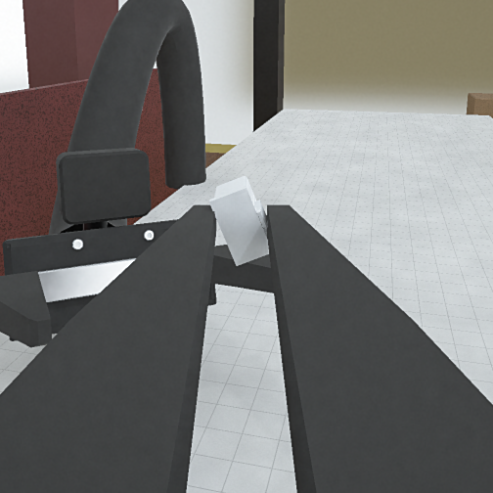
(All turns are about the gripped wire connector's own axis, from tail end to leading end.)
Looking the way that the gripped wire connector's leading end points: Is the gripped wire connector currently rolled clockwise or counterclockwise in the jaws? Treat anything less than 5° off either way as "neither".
counterclockwise
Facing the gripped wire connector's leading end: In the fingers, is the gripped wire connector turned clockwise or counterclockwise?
clockwise
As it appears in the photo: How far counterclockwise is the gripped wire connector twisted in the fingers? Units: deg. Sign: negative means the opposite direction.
22
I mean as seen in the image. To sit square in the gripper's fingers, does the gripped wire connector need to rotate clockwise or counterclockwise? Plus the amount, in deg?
22° clockwise
